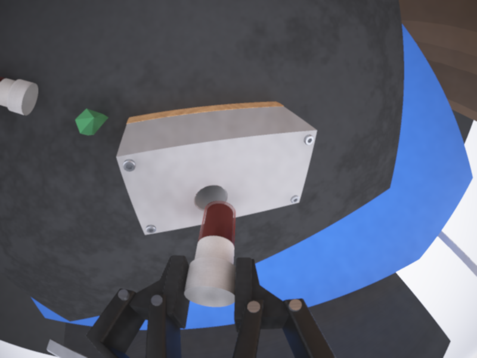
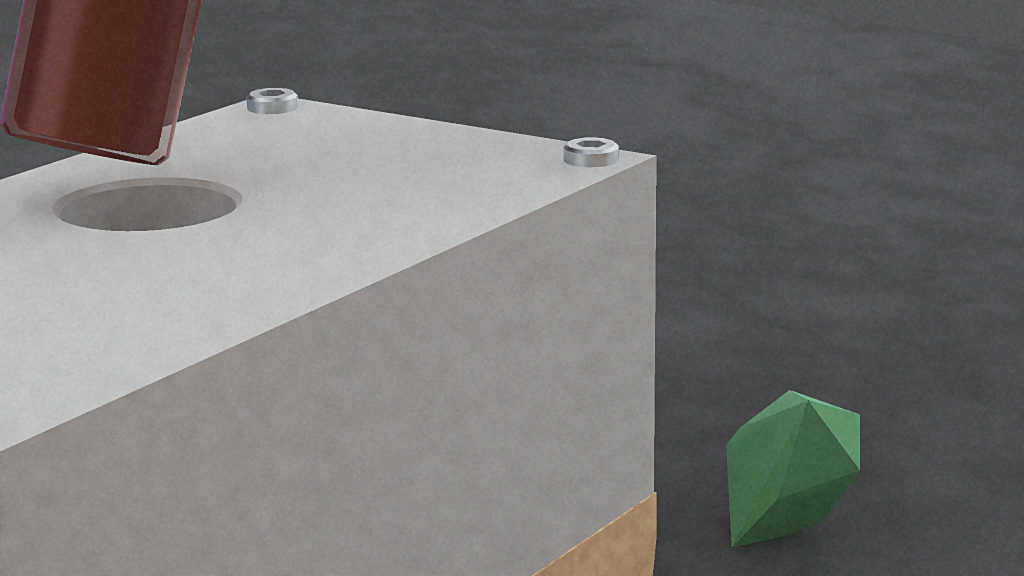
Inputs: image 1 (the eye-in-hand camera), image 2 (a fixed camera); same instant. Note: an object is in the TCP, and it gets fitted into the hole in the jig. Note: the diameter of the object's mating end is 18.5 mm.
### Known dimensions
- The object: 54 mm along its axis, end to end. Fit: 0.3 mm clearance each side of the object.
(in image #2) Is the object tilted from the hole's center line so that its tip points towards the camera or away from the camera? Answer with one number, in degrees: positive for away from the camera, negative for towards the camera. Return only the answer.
-12.5
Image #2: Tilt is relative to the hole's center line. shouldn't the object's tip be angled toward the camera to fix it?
no
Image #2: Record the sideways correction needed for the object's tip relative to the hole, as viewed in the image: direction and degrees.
Right, 15.3°
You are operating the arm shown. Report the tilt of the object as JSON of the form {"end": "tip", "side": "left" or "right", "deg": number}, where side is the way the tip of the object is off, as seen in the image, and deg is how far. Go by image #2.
{"end": "tip", "side": "left", "deg": 15.3}
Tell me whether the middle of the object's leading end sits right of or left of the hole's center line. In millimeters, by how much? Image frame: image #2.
left, 6.5 mm
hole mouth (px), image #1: (211, 198)
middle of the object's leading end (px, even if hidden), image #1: (220, 211)
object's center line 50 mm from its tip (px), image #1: (210, 288)
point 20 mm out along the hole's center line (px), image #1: (219, 223)
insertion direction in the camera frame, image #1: [-0.31, -0.59, 0.75]
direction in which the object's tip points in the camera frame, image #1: [0.02, -0.57, 0.82]
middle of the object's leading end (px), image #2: (83, 149)
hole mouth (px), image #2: (147, 203)
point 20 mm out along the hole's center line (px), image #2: (136, 22)
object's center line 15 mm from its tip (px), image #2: (110, 13)
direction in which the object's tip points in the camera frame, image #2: [-0.21, 0.98, 0.06]
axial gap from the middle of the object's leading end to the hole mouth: 6.2 mm
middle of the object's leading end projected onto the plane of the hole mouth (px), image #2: (87, 204)
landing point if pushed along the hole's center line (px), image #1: (217, 204)
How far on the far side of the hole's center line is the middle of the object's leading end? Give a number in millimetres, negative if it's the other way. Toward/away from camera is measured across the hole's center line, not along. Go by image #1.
6.1
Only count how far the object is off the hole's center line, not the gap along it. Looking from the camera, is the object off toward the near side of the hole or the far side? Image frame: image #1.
Far side
